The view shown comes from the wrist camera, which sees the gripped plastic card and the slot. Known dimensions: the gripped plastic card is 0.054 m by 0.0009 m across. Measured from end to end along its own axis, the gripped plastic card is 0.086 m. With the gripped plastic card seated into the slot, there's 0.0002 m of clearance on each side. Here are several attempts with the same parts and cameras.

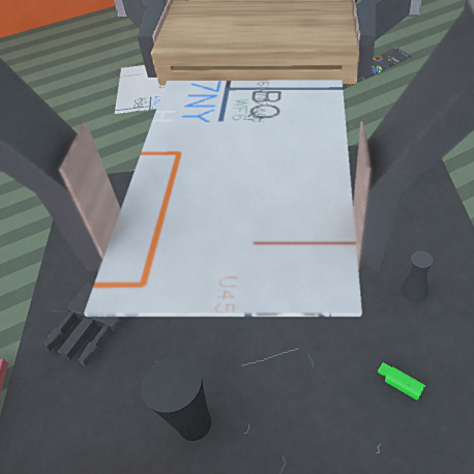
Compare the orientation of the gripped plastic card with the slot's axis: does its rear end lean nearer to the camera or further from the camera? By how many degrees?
0°
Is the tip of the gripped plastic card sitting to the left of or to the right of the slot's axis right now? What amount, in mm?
0.0 mm
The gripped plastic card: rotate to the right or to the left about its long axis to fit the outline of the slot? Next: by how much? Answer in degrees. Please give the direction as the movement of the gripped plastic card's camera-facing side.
0°
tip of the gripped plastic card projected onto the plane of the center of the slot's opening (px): [256, 68]
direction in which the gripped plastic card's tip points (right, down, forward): [0.00, -0.75, 0.66]

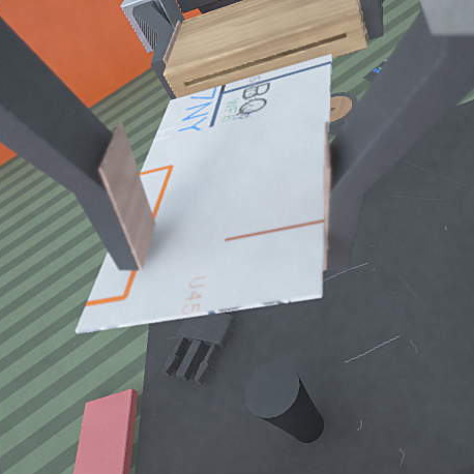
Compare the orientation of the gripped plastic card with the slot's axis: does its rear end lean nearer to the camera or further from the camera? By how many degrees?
further, 1°
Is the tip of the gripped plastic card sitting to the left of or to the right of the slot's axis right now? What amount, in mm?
left, 3.9 mm
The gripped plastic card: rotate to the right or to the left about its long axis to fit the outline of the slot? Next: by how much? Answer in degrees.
right, 1°
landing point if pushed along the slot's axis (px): [249, 66]
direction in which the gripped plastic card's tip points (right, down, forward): [0.06, -0.75, 0.65]

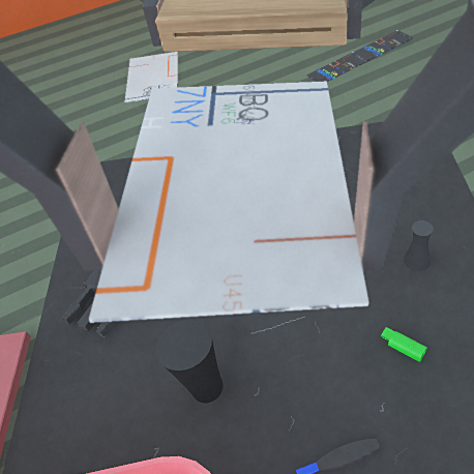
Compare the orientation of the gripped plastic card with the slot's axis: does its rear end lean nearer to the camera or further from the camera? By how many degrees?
nearer, 3°
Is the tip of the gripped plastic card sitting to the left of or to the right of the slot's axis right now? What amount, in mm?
left, 1.2 mm
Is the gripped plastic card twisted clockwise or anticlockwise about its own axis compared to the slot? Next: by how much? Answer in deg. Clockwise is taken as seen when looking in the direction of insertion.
clockwise, 2°
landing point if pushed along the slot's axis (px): [247, 41]
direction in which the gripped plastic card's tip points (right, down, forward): [-0.07, -0.73, 0.68]

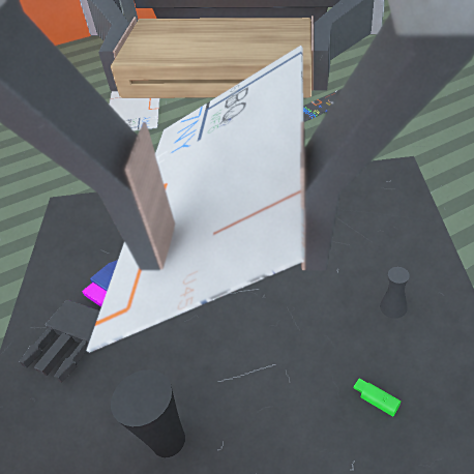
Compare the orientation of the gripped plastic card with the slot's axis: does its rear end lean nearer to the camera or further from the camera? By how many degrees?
nearer, 1°
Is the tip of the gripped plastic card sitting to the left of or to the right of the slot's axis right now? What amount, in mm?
right, 5.5 mm
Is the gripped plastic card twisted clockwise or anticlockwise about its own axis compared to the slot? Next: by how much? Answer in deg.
anticlockwise, 31°
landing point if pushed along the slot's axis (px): [232, 77]
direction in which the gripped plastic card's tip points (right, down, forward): [-0.01, -0.71, 0.70]

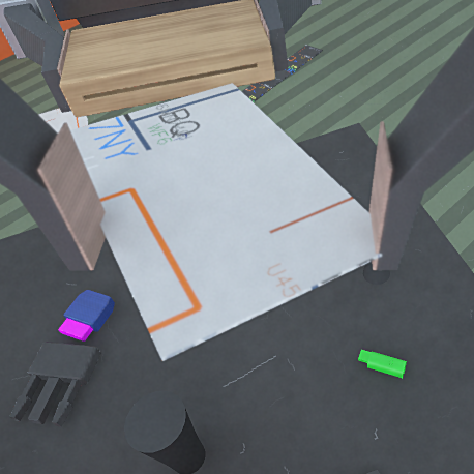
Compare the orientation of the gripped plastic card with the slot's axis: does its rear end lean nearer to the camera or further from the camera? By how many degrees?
nearer, 5°
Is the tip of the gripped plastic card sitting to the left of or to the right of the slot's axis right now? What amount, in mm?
left, 6.6 mm
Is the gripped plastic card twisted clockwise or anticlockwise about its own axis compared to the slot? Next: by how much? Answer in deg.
clockwise, 4°
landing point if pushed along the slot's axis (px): [150, 92]
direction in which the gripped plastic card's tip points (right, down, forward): [-0.51, -0.60, 0.61]
